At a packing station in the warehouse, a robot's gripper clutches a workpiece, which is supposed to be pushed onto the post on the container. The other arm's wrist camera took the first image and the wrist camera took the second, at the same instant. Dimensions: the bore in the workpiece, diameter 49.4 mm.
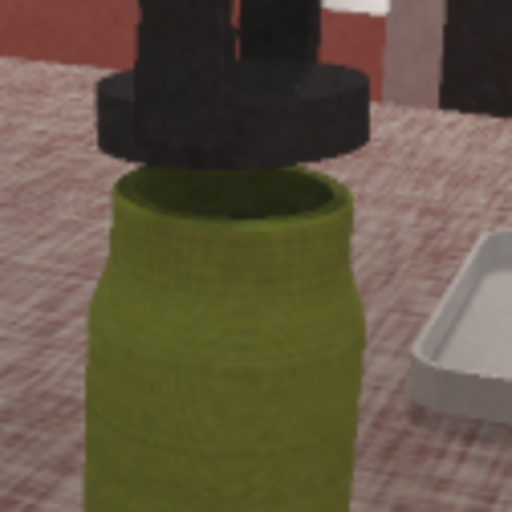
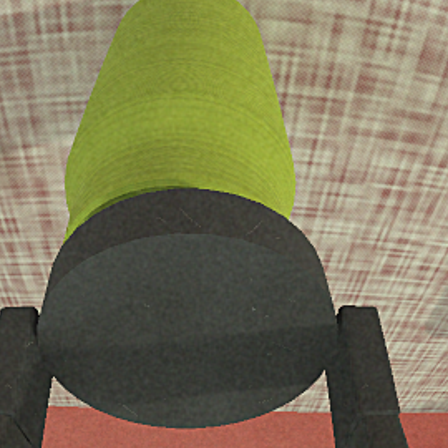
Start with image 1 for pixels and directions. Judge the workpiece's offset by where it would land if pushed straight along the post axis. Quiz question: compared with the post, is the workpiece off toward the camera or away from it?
Away from it
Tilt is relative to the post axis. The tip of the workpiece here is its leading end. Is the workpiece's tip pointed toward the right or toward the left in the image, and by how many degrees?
Toward the right, 4°
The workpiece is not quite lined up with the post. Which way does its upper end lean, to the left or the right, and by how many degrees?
To the left, 4°
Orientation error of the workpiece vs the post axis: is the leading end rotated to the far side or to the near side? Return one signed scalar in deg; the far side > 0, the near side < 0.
-3
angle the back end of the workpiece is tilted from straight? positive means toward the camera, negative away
-3°
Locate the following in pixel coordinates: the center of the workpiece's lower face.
(233, 140)
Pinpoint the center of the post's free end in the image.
(233, 188)
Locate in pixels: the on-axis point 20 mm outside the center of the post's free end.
(238, 89)
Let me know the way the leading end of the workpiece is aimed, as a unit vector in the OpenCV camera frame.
[0.05, 0.98, 0.21]
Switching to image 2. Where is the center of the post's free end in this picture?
(175, 274)
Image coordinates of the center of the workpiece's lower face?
(187, 304)
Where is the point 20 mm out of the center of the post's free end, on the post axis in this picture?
(172, 355)
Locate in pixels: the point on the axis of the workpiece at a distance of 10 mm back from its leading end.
(187, 344)
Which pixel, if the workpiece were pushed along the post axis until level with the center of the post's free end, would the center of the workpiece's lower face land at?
(188, 270)
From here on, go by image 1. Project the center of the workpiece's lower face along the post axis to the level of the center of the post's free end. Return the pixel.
(231, 184)
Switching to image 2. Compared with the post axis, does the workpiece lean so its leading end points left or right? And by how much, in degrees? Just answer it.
Left, 1°
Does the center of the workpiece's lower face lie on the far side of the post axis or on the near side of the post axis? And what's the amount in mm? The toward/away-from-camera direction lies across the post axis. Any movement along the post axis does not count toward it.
Near side, 1.3 mm
